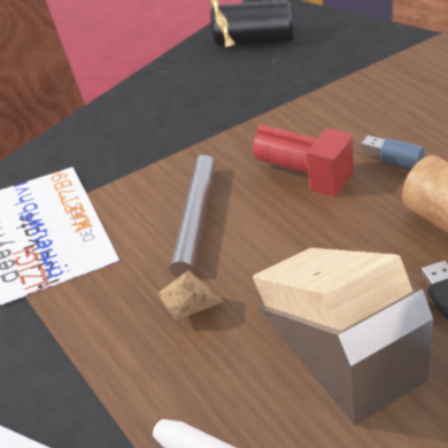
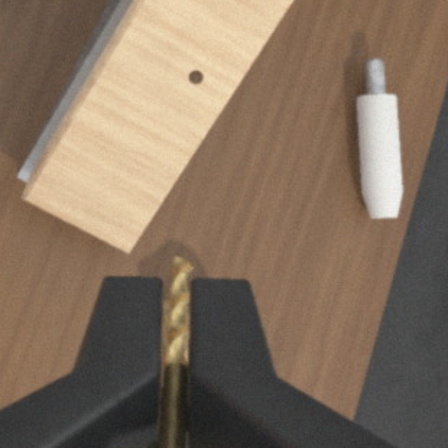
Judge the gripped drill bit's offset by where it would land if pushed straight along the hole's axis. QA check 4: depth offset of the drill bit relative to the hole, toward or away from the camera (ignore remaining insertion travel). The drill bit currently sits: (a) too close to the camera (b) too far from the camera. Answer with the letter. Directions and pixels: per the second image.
a
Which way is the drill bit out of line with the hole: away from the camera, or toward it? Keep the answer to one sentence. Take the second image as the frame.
It is out of line toward the camera.
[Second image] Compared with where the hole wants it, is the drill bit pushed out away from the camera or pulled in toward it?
Pulled in
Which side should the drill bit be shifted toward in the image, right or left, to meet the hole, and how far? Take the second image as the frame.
Right, 2.7 mm
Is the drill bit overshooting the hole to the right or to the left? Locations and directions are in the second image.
left
